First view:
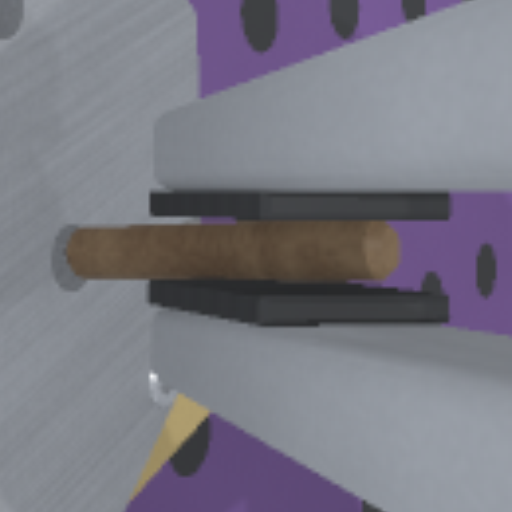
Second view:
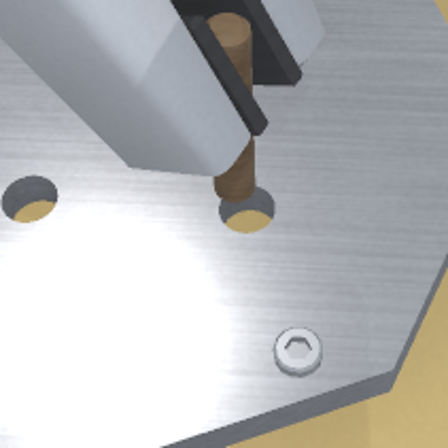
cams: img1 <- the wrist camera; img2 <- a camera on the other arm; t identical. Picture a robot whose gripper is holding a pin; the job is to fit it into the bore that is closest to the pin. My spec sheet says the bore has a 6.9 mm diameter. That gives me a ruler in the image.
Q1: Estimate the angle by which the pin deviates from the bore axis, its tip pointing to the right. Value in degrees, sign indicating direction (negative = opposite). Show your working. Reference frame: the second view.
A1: Tip at (235, 190)
20 mm back along its center line: (229, 76)
If it were straight, that would be at (223, 85)
The difference has a component of 6.1 px to the right
At about 9.4 px/mm, that's 6.1 / 9.4 = 0.6 mm
Its back end leans asin(0.6 / 20) = 2° that way, so its tip points to the left
Answer: -2

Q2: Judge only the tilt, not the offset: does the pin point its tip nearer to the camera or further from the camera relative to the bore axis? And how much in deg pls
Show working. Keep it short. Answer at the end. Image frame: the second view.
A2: If it were straight, the pin would be seen about 34° from end-on
It's seen about 37° from end-on
Its back end leans 37 - 34 = 3° further from the camera, so its tip points nearer to the camera
Answer: 3° nearer

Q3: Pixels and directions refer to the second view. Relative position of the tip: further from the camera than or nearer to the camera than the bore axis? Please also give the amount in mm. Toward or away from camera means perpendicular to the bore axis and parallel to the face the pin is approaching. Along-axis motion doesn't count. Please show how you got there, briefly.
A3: The second view: tip at (235, 190), bore at (247, 208)
The first view: tip at (76, 252), bore at (72, 257)
Let g be the gap along the axis, d the offset away from the second view's camera, and s the offset to the right in the second view
s ≈ -1.2 mm
In the second view it looks 2.4 mm out along the axis: 0.54 g + 0.84 d + 0.01 s = 2.4
In the first view it looks 0.3 mm out along the axis: 0.82 g - 0.37 d + 0.44 s = 0.3
Solving: g = 1.8 mm, d = 1.7 mm
Answer: 1.7 mm further
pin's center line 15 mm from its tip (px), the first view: (225, 250)
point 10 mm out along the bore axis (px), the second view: (242, 160)
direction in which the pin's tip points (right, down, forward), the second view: [-0.01, 0.67, 0.74]
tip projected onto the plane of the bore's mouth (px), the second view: (235, 198)
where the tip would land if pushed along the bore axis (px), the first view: (60, 251)
